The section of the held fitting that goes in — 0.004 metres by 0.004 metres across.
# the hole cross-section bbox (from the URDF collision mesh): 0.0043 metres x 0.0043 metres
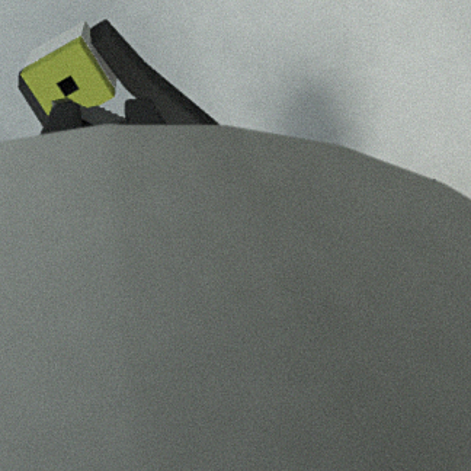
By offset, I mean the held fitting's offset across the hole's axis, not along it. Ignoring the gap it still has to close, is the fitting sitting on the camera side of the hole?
Yes
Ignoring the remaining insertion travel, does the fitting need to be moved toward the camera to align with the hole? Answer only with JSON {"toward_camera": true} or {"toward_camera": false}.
{"toward_camera": false}
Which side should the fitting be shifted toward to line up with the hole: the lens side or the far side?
the far side
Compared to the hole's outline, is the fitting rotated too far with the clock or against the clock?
with
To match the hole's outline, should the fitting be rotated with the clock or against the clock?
against
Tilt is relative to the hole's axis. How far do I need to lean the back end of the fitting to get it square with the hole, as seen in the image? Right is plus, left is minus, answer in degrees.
-11°
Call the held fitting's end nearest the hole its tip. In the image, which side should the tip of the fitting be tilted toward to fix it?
Right
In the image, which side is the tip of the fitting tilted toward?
Left
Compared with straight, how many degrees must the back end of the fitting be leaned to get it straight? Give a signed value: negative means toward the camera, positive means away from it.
+17°
